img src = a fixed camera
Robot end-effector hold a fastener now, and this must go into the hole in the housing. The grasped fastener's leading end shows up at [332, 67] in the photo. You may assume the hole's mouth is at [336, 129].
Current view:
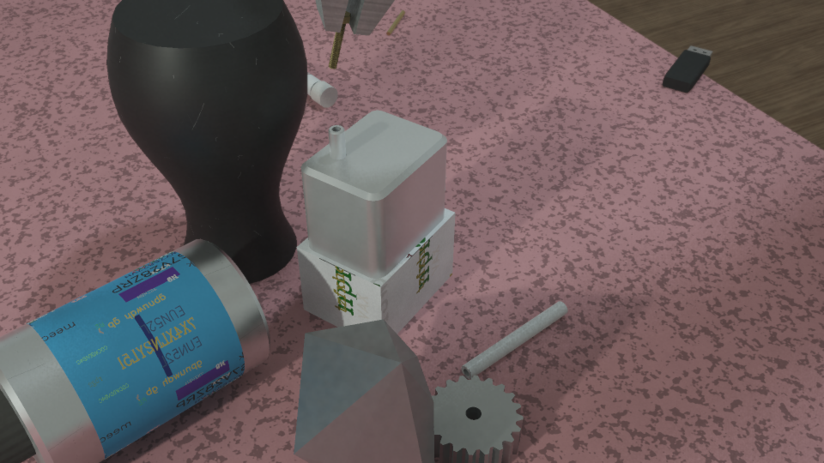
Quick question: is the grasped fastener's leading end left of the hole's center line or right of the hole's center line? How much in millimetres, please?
0.0 mm
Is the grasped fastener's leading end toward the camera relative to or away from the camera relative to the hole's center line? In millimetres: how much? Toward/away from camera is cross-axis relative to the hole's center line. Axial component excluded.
Toward, 0.5 mm
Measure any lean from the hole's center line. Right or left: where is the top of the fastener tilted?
right
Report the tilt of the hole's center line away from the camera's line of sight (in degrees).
57 degrees
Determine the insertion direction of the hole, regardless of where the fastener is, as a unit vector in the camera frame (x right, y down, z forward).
[0.00, 0.76, 0.65]
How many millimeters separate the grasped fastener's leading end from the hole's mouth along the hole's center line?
26.0 mm
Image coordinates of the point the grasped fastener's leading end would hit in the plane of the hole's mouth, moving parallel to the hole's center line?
[336, 129]
